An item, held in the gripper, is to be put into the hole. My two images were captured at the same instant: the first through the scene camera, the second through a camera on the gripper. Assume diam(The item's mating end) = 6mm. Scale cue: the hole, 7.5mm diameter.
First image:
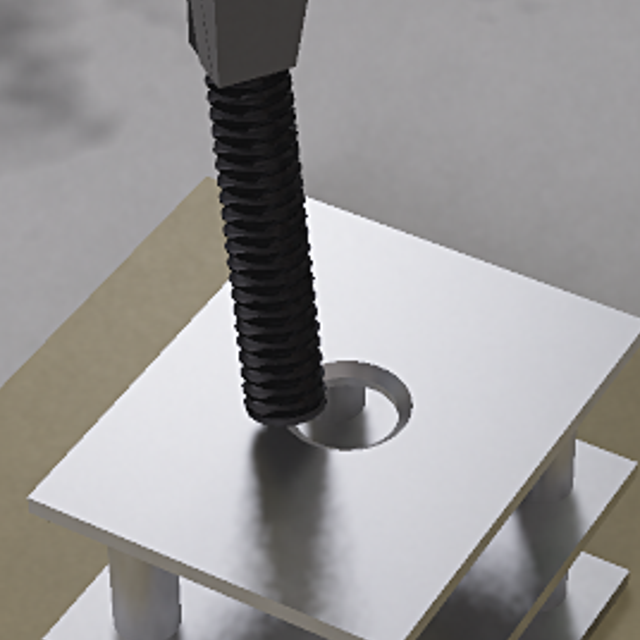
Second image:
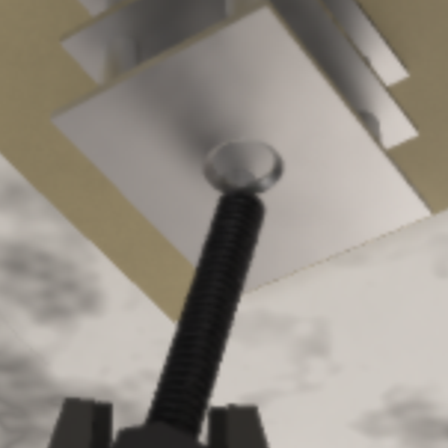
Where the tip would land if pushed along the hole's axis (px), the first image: [287, 425]
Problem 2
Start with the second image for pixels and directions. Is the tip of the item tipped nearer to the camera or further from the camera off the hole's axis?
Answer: Further
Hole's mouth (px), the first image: [346, 405]
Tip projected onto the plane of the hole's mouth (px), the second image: [242, 196]
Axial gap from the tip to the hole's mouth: 2 mm
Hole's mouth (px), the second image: [243, 168]
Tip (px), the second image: [242, 206]
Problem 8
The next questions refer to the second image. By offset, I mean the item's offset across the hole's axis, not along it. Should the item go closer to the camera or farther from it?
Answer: Closer
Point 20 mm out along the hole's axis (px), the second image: [246, 294]
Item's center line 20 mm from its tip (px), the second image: [203, 328]
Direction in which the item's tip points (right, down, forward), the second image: [0.31, -0.67, 0.67]
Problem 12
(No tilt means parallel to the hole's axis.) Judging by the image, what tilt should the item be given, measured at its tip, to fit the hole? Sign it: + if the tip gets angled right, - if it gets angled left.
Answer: -13°
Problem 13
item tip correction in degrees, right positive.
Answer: -13
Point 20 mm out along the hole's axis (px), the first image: [344, 186]
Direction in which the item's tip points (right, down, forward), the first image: [0.09, 0.87, 0.49]
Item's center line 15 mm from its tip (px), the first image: [264, 218]
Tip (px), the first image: [286, 407]
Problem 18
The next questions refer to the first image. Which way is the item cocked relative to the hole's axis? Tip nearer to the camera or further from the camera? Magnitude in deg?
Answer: Nearer, 13°
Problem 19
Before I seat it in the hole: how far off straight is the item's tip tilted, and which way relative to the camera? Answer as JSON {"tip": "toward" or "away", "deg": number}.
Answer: {"tip": "toward", "deg": 13}
